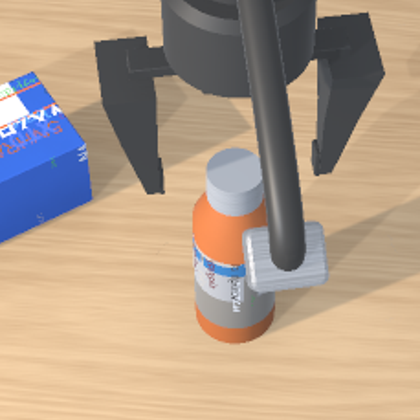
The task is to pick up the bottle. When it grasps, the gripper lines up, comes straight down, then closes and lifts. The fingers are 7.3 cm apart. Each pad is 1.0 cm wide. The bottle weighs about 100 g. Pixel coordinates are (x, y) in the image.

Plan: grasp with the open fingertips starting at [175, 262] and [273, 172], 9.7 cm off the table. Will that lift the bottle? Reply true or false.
true
